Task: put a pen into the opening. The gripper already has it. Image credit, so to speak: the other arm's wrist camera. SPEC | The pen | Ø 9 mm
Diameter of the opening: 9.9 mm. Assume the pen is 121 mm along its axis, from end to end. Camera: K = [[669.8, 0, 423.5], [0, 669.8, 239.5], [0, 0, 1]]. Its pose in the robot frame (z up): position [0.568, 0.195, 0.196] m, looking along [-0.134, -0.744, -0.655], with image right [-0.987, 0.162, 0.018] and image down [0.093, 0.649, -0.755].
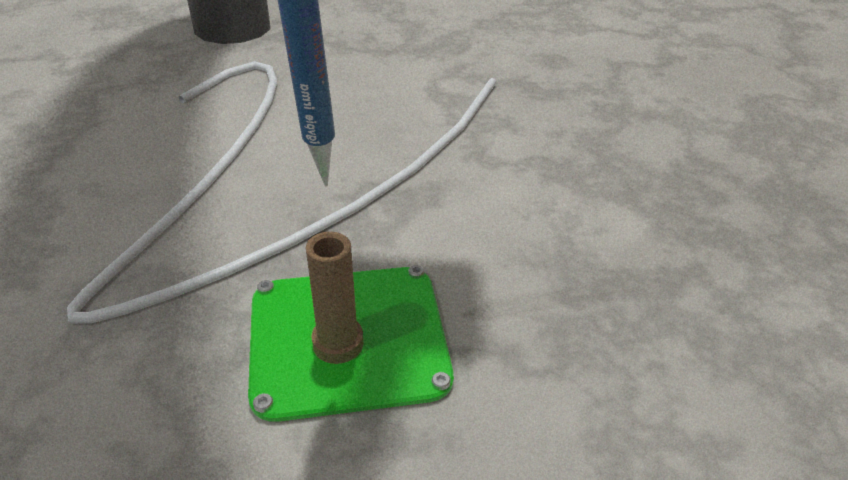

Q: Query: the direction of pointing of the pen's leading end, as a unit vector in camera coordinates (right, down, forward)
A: [0.00, 0.65, 0.76]
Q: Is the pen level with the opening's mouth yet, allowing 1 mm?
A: No
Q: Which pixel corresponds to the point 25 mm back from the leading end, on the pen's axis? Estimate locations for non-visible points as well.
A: (315, 117)
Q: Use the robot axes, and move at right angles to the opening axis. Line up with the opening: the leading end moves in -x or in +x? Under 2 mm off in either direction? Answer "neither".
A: neither
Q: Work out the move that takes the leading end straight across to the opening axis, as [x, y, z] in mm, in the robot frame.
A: [1.2, -5.0, 0.0]
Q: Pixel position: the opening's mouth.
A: (328, 245)
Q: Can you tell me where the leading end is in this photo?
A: (326, 185)
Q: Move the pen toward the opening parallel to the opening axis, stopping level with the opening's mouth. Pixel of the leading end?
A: (332, 255)
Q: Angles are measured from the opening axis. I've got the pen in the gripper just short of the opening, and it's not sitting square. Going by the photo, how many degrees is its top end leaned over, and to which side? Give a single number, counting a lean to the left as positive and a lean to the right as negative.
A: 2°
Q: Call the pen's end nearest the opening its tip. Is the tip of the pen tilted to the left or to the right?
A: The tip is tilted to the right.
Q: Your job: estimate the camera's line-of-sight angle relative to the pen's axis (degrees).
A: 45
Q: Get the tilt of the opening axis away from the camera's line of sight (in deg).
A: 49
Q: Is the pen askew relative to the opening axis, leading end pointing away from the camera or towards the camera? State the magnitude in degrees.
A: 9 deg away
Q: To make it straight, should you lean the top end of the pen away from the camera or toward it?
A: away
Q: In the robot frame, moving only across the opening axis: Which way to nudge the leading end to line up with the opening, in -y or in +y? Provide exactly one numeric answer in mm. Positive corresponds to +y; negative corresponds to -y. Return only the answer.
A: -5
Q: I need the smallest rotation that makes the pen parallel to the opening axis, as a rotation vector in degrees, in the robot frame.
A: [9, -2, 0]
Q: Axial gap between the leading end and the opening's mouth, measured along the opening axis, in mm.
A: 27 mm
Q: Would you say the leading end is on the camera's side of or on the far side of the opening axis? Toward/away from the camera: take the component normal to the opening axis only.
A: Camera's side
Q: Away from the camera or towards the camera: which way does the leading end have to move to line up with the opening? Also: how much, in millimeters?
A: 5 mm away
